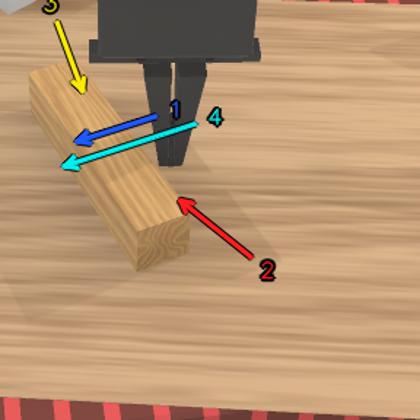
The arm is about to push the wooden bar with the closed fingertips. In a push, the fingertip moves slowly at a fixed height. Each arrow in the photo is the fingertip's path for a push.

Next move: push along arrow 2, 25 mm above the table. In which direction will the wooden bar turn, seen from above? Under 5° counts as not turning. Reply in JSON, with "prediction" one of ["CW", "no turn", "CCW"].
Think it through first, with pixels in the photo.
The push goes from (251, 257) to (180, 200).
In the photo, it goes mostly left.
The center of mass is at (104, 158). Projected to the push's height, it's at (103, 143).
The push's line passes through the center of mass.
Pushing left, through the center of mass, slides it with almost no turn.
Answer: {"prediction": "no turn"}
